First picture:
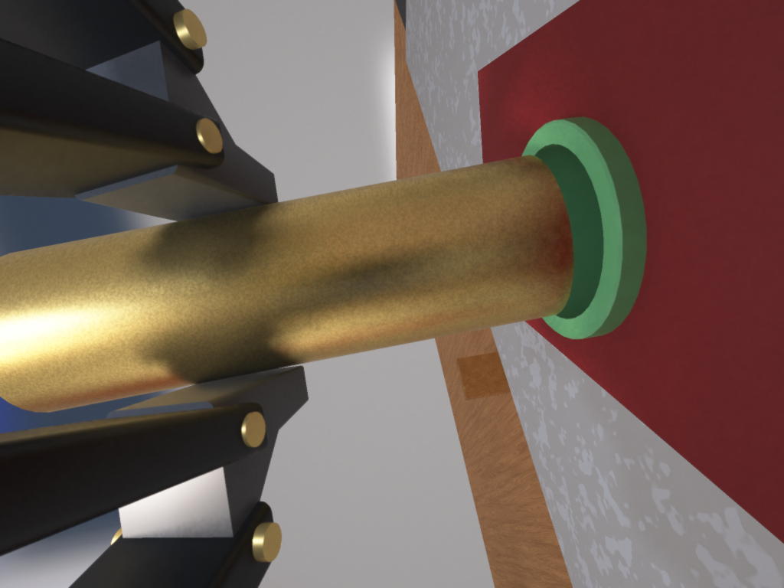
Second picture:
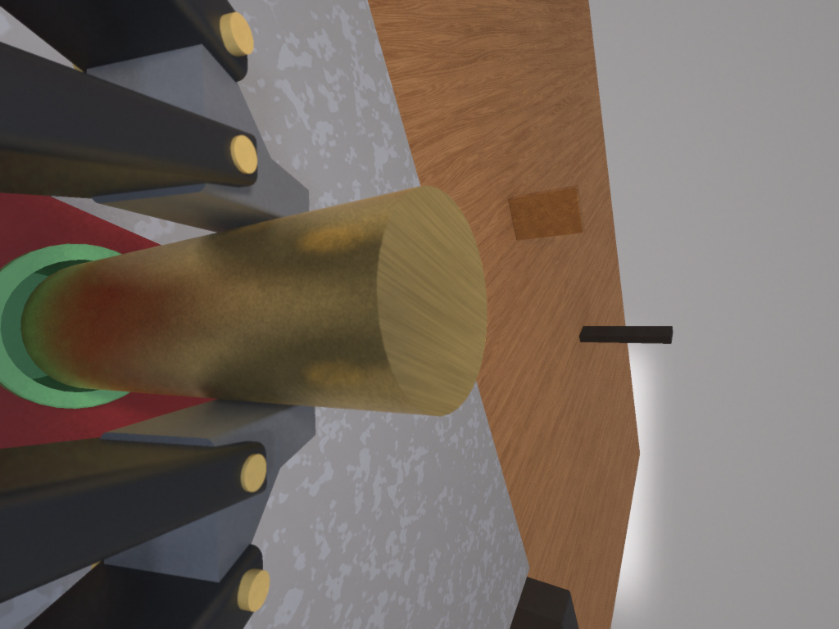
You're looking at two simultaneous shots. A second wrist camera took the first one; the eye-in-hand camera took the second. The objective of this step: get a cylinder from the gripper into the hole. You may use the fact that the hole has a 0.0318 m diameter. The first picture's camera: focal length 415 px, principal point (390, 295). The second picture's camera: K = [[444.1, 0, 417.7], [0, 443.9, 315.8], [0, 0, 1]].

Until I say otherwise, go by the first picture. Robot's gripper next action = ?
Tilt the cylinder's back end 2° up in the image and 3° toward the camera, pivoting on its leading end. Shift the cylinder 1.4 mm toward the camera. Then guide it straight in.
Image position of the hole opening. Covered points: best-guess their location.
(552, 234)
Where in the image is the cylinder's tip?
(535, 237)
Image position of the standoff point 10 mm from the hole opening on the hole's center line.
(500, 242)
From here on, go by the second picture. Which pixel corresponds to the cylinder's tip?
(100, 325)
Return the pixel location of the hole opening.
(88, 325)
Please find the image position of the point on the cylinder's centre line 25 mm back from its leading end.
(158, 321)
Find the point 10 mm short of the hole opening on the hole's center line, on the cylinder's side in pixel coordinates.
(106, 325)
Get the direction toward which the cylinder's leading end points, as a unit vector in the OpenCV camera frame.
[-0.86, 0.05, 0.51]
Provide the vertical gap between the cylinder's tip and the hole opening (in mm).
2.8
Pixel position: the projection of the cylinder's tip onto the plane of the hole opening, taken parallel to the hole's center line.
(95, 325)
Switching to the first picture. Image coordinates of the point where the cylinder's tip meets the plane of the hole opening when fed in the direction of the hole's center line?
(549, 235)
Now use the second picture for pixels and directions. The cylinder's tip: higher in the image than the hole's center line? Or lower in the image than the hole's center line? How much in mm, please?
0.0 mm
